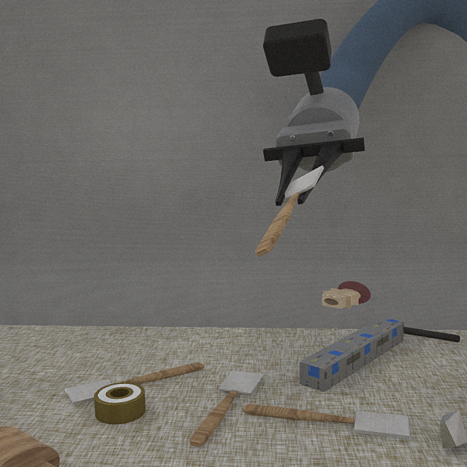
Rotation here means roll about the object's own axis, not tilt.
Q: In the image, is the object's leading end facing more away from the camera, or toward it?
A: toward
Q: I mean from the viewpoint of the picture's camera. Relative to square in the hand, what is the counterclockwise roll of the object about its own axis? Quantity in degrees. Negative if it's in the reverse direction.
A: 24
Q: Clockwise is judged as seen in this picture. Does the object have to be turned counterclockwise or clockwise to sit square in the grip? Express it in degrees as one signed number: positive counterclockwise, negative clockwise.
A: -24
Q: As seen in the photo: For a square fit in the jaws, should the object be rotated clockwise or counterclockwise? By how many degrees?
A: 24° clockwise
